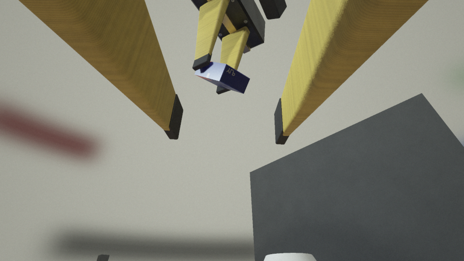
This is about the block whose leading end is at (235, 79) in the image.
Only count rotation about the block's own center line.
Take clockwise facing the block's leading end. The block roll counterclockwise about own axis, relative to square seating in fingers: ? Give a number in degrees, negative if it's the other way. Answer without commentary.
17
